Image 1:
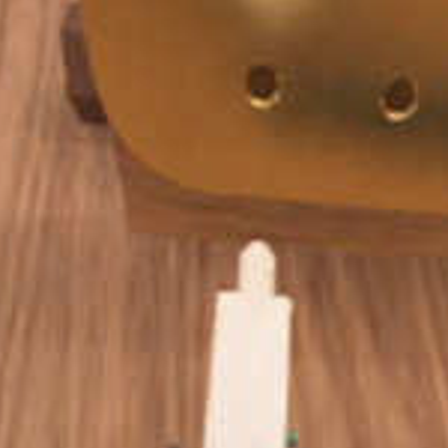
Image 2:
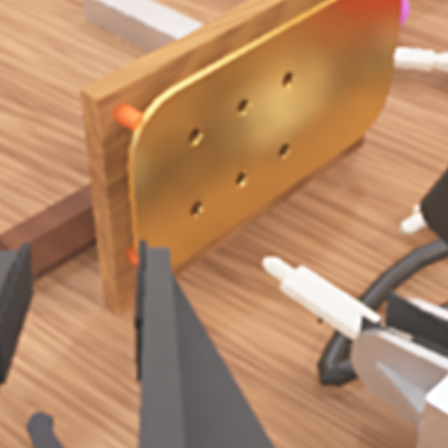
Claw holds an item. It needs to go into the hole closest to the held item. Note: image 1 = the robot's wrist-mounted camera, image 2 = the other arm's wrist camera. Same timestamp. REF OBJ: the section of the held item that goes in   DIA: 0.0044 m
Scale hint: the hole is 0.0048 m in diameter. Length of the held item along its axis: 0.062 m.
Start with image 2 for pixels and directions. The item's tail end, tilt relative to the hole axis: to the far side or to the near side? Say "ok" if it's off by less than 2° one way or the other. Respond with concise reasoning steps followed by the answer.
If it were straight, the item would be seen about 62° from end-on
It's seen about 63° from end-on
Its tail end leans 63 - 62 = 1° to the far side, so its leading end points to the near side
Answer: ok
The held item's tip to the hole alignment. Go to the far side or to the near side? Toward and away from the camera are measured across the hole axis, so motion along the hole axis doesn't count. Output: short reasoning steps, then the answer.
Image 2: leading end at (266, 261), hole at (196, 208)
Image 1: leading end at (258, 249), hole at (261, 85)
Let g be the gap along the axis, d the offset away from image 2's camera, and s the offset downward in image 2
s ≈ 2.3 mm
In image 2 it looks 24.8 mm out along the axis: 0.84 g + 0.55 d = 24.8
In image 1 it looks 0.9 mm across the axis (right is positive): 0.68 d - 0.74 s = 0.9
Solving: g = 27.0 mm, d = 3.8 mm
Answer: Near side
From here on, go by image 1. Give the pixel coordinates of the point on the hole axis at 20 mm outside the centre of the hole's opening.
(255, 180)
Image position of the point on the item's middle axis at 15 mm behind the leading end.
(252, 340)
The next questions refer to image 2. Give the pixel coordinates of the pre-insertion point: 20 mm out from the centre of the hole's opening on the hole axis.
(246, 239)
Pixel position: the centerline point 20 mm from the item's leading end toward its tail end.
(320, 297)
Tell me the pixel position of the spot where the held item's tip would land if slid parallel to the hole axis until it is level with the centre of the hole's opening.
(198, 218)
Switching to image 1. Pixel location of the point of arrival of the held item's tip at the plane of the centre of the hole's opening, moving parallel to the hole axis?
(265, 118)
